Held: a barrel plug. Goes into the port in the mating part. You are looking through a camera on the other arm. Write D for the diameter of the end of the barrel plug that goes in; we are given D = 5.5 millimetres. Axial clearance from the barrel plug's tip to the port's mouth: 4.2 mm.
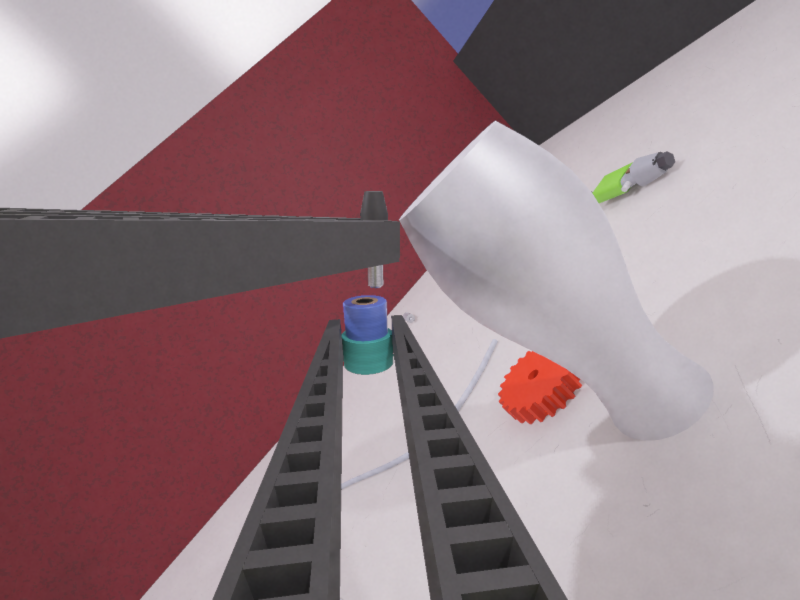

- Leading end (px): x=375, y=286
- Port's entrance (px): x=364, y=301
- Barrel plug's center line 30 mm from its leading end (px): x=373, y=199
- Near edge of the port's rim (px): x=364, y=303
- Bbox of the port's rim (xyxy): [356, 298, 373, 303]
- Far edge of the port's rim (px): x=364, y=298
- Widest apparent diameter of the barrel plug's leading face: 11 px
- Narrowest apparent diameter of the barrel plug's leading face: 3 px
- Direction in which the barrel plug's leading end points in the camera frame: [0.00, 0.95, 0.31]
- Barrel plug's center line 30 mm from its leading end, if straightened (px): x=370, y=199
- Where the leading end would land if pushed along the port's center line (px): x=376, y=298
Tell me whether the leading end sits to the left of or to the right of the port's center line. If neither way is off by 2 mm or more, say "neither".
Right
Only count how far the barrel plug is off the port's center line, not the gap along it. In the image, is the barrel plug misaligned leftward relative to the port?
No
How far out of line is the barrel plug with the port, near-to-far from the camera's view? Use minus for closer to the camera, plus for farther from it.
+2.8 mm
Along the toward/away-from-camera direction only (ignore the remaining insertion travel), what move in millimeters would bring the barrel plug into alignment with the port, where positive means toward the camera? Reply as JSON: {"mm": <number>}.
{"mm": 2.8}
